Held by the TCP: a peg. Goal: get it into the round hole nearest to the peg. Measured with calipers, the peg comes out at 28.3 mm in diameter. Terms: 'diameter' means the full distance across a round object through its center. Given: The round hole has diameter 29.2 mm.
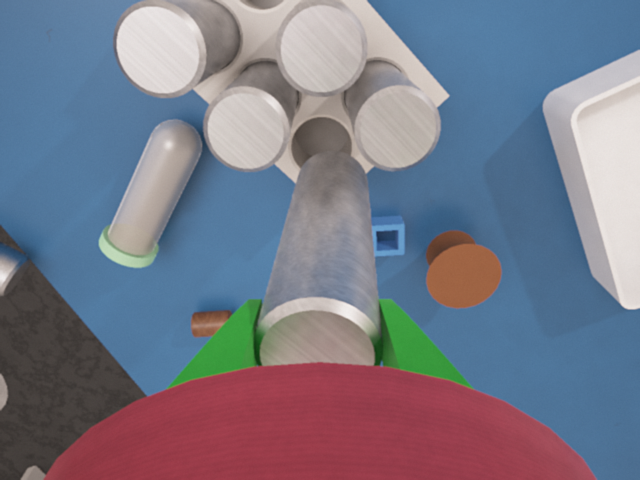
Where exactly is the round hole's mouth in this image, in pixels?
[321, 148]
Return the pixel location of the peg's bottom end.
[332, 183]
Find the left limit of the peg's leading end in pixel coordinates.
[302, 184]
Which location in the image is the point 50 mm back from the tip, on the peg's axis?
[327, 240]
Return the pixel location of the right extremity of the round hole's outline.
[352, 147]
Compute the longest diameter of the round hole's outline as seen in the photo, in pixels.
61 px
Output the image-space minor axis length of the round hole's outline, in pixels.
60 px
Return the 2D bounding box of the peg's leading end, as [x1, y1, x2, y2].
[302, 154, 362, 211]
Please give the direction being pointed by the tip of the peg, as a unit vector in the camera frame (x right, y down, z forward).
[0.05, -0.46, 0.89]
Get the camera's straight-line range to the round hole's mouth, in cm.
23.6 cm
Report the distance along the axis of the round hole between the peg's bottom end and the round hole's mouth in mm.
41.1 mm
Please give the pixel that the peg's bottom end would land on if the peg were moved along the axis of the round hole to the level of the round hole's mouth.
[330, 154]
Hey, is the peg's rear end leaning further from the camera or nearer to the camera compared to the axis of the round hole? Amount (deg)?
further, 1 degree
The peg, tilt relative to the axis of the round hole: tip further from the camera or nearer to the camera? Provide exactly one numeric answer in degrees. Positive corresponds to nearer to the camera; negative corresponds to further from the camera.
1
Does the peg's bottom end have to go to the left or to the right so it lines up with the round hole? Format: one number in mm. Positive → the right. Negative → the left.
-4.0
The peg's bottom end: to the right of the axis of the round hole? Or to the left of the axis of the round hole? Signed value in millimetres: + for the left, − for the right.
-4.0
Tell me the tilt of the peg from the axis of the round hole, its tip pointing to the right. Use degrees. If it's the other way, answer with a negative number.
3
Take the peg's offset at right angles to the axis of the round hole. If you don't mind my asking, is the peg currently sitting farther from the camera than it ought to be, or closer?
farther
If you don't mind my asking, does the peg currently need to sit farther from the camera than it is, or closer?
closer
